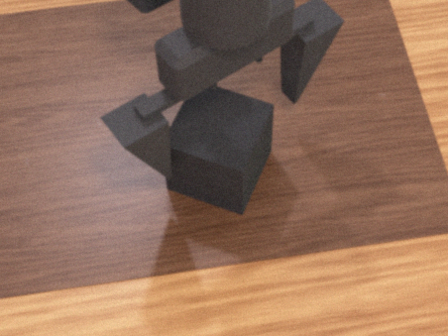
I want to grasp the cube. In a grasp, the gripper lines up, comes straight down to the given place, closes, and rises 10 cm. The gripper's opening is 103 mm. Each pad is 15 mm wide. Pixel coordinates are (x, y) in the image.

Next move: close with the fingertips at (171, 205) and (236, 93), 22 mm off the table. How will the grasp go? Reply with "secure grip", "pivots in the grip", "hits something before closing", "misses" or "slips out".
secure grip
